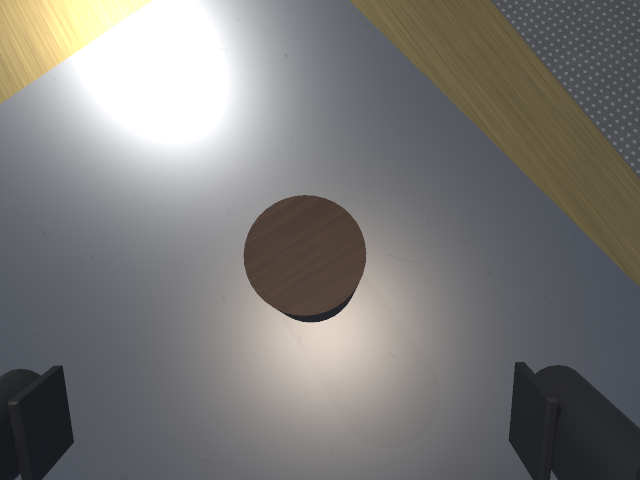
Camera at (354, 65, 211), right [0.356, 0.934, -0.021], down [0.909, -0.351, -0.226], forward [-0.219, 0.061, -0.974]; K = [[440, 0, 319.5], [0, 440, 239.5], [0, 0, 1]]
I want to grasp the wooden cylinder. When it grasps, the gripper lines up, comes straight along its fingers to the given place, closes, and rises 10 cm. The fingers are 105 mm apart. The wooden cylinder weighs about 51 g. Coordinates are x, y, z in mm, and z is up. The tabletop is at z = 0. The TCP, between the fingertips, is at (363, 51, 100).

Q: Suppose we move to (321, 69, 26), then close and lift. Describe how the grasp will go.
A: It's held firmly, and lifts cleanly.

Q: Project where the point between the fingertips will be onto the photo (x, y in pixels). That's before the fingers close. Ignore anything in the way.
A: (311, 264)
